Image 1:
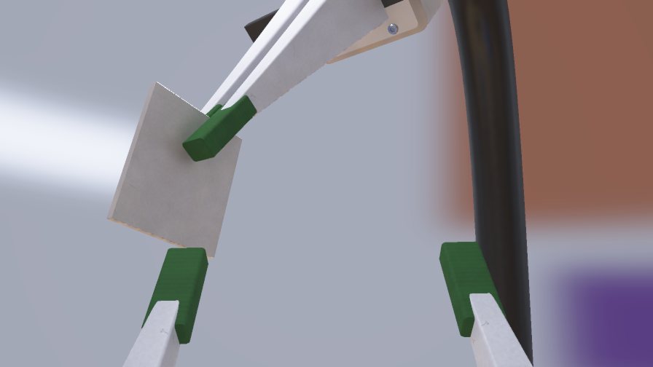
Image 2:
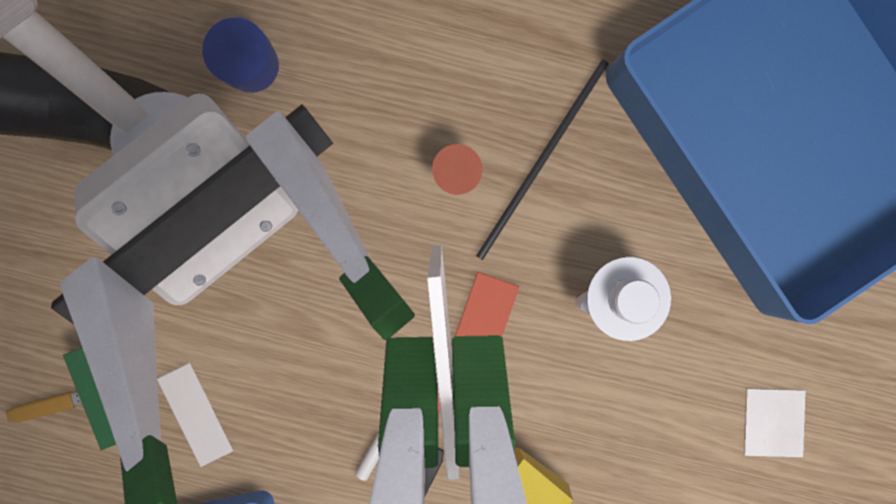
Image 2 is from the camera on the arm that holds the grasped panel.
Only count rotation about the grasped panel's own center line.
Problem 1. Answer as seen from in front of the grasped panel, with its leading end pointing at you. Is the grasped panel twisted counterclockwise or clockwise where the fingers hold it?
Clockwise
